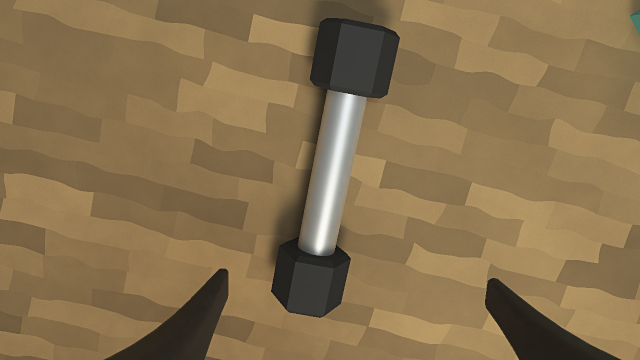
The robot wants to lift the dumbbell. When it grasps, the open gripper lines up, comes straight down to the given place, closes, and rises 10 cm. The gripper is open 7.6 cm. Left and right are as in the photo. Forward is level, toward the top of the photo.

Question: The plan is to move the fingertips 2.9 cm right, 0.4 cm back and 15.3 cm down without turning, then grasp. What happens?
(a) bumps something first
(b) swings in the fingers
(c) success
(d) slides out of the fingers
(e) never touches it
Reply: a

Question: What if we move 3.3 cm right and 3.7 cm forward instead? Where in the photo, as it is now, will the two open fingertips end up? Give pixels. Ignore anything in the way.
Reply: (343, 158) and (618, 168)

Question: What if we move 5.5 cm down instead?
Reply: (254, 222) and (441, 229)

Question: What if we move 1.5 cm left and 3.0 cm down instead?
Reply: (201, 245) and (415, 253)

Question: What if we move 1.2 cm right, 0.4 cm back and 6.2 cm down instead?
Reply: (284, 224) and (463, 231)

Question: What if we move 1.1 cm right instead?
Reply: (267, 283) and (524, 292)

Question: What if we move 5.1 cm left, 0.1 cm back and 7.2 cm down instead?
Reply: (144, 210) and (316, 216)

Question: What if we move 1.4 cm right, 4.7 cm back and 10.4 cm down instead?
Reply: (297, 276) and (439, 281)
